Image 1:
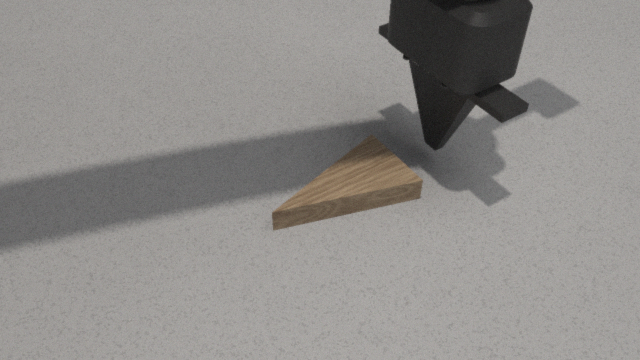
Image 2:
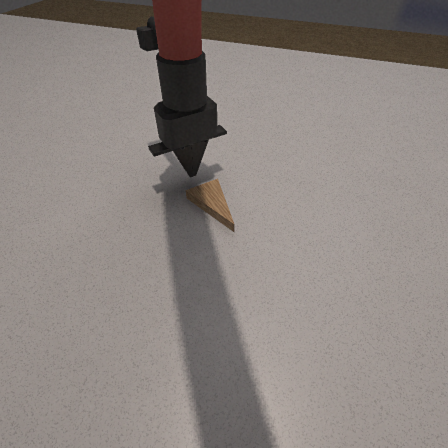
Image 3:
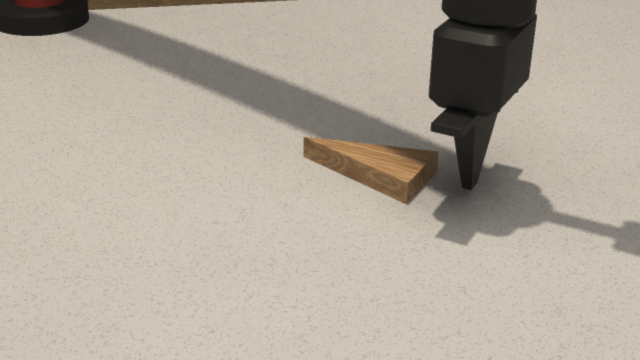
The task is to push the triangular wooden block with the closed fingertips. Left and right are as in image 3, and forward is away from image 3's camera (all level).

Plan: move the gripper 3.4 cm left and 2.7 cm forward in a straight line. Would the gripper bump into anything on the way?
Yes.
